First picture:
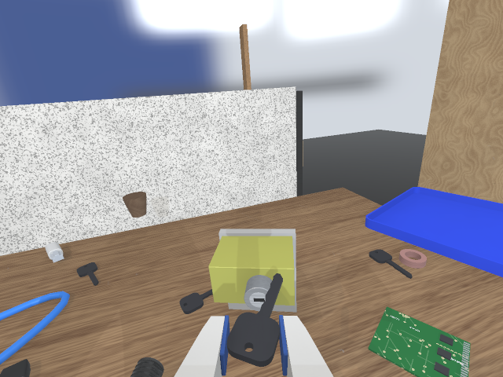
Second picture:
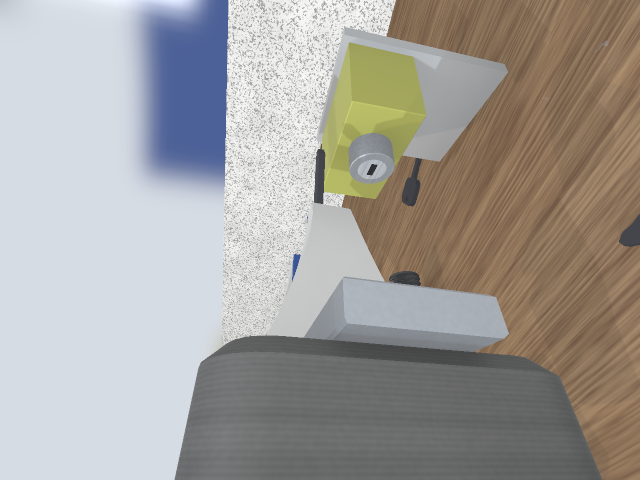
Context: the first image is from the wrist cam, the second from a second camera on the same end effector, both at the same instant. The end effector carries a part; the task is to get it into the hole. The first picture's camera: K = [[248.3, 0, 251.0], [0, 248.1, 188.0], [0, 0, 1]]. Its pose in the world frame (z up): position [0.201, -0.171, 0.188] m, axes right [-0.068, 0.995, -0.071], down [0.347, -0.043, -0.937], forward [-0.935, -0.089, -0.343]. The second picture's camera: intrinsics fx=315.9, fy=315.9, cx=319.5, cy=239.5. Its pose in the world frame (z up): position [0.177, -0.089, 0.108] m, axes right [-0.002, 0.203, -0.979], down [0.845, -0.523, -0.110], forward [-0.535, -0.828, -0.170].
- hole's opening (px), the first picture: [259, 300]
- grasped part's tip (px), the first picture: [278, 275]
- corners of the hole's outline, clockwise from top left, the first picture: [253, 298], [264, 298], [264, 301], [253, 301]
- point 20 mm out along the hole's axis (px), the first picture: [255, 326]
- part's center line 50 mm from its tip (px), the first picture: [246, 357]
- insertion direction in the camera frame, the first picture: [0.12, -0.35, 0.93]
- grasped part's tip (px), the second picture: [320, 150]
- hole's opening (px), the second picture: [372, 169]
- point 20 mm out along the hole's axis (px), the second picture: [375, 206]
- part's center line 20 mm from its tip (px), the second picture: [318, 199]
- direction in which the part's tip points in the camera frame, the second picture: [0.04, -0.96, 0.27]
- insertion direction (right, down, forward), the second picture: [0.01, -0.87, 0.49]
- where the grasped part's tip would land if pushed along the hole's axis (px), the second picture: [320, 137]
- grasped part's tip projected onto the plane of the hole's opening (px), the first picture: [278, 267]

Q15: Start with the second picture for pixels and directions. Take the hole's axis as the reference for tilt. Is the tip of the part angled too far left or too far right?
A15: Too far right

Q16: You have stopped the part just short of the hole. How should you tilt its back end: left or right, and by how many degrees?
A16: Right, 3°

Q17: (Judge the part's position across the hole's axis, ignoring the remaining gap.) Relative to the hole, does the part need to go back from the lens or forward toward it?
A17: Back from the lens, 20.8 mm.

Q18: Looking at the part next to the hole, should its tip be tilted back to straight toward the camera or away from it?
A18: Its tip should be tilted back away from the camera.

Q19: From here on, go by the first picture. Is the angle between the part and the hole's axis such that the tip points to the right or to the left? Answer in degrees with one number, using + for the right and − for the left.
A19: 14
